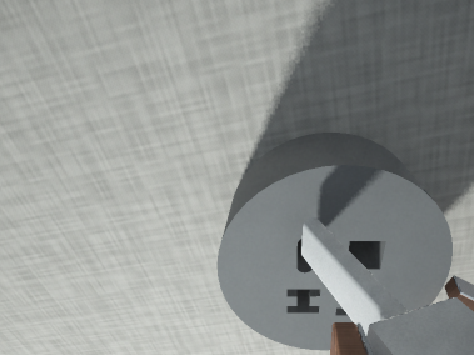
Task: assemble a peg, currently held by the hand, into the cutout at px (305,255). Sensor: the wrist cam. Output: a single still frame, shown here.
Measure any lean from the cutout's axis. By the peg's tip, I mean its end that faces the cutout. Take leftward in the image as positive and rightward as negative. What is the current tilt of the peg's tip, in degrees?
21.6°
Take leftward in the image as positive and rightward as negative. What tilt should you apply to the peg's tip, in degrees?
-21.6°
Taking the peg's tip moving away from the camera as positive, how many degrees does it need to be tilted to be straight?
3.3°
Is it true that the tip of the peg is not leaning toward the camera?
No
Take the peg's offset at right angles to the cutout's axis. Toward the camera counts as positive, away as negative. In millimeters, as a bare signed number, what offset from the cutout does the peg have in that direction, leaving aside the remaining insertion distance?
17.7
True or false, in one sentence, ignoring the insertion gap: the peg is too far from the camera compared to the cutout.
False, it is not too far from the camera.
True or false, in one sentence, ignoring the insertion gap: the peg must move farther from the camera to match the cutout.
True, it must move farther from the camera.
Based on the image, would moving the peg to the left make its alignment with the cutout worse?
No
